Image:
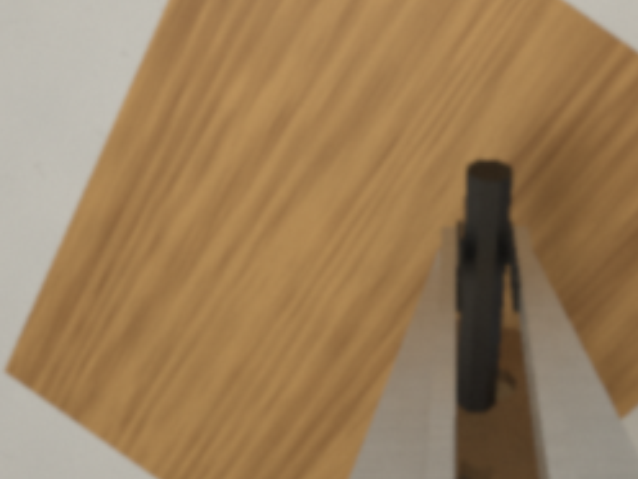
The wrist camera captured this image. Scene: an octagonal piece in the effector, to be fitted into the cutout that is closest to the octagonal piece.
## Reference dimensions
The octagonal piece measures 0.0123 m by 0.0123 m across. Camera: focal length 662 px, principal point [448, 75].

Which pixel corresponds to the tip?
[475, 397]
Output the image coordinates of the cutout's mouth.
[495, 383]
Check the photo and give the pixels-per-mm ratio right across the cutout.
3.2
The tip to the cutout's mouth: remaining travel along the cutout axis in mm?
1 mm
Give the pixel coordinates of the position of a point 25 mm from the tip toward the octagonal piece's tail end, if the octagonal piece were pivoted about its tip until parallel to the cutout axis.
[476, 330]
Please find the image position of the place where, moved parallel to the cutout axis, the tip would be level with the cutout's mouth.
[475, 399]
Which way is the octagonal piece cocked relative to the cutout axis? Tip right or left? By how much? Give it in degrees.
2 deg left
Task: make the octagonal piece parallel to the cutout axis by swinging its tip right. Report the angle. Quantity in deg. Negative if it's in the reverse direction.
2
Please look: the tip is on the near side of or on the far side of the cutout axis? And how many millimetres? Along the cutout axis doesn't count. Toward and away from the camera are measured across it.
7 mm to the near side
